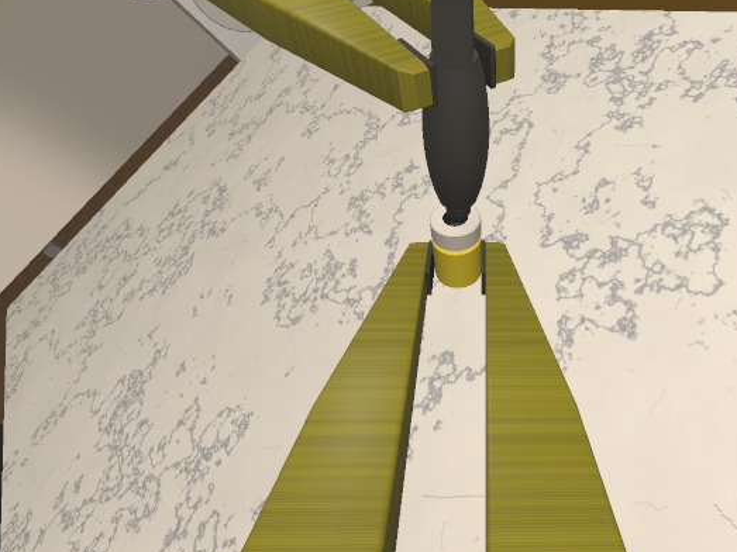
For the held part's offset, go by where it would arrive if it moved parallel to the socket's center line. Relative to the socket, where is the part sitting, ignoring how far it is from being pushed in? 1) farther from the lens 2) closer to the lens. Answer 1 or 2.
2

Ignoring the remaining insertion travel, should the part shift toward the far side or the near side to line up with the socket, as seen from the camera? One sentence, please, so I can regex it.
It should shift toward the far side.

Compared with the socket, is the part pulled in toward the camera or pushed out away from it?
Pulled in

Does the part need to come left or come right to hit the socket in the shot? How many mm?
Left, 0.9 mm

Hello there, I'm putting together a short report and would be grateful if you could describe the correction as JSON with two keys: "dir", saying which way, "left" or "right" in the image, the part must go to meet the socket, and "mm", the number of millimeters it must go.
{"dir": "left", "mm": 0.9}

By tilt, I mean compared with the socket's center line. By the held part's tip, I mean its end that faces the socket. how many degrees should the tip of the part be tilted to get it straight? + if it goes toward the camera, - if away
+2°
